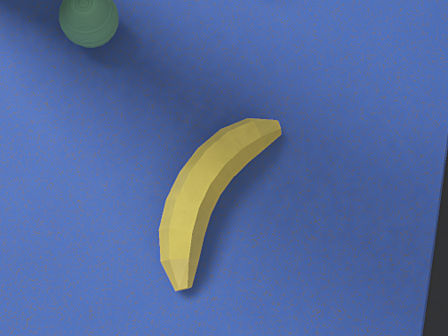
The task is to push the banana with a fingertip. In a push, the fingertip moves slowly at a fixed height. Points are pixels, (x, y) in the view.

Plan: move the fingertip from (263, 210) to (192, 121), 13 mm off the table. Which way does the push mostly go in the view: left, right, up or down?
up

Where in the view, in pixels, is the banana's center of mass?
(207, 188)

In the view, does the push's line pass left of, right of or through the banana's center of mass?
Right of it

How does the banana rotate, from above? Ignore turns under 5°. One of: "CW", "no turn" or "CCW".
CCW
